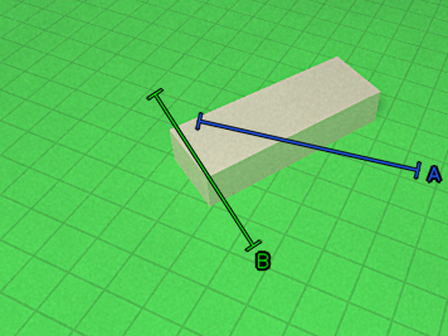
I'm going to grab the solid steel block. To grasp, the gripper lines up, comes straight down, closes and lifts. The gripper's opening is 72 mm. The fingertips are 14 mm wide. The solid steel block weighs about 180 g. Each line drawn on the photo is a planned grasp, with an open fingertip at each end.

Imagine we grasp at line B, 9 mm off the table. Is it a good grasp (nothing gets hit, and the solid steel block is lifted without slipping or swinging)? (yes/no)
yes
